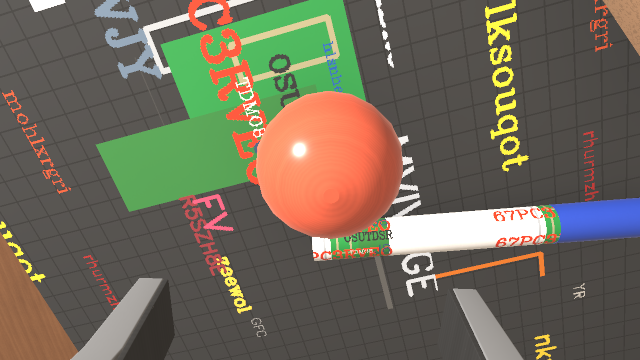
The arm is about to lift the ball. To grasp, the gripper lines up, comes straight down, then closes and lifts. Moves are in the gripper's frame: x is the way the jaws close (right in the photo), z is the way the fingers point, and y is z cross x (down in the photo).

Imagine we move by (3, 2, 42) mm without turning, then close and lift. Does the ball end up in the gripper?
No

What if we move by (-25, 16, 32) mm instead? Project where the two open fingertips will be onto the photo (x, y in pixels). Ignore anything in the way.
(135, 279) and (341, 286)

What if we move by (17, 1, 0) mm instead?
(235, 312) and (503, 321)

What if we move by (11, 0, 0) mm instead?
(212, 309) and (481, 317)
